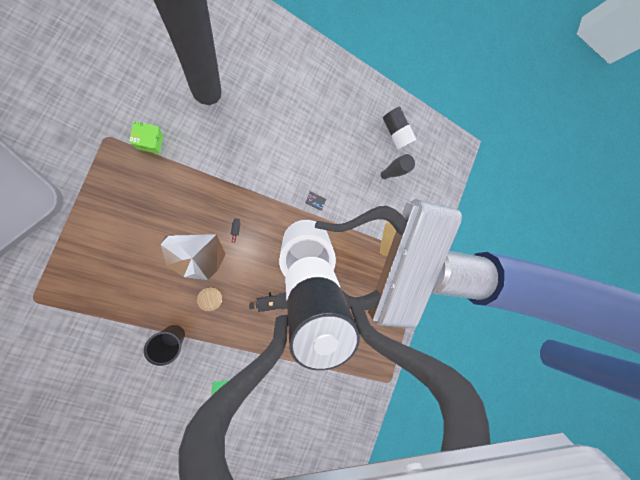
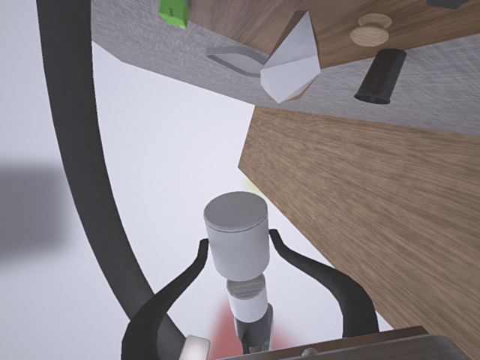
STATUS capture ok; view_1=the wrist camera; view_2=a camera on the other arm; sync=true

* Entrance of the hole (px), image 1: (307,261)
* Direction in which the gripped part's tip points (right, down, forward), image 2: [-0.13, -0.92, -0.38]
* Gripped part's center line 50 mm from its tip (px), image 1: (321,328)
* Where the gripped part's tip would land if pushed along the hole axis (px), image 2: (242,256)
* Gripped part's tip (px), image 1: (310,279)
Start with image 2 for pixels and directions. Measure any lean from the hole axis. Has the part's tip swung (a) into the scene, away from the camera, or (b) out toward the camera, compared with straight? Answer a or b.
a
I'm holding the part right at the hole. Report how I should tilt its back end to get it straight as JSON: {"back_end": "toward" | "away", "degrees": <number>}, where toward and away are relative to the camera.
{"back_end": "away", "degrees": 5}
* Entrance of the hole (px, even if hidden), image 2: (241,256)
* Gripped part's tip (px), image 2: (245,281)
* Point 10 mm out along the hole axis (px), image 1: (308,266)
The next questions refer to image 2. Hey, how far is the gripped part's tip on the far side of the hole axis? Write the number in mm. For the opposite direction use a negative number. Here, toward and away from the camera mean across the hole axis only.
-1
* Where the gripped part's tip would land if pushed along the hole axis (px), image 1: (308,262)
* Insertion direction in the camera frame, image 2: [-0.10, -0.89, -0.45]
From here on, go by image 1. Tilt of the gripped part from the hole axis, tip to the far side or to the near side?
Near side
